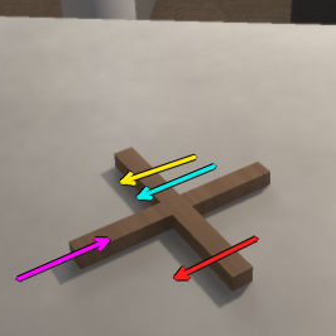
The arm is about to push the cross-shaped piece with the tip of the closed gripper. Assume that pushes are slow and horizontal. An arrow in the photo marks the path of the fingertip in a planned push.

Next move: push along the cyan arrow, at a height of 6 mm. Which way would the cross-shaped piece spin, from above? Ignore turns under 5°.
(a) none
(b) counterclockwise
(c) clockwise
b
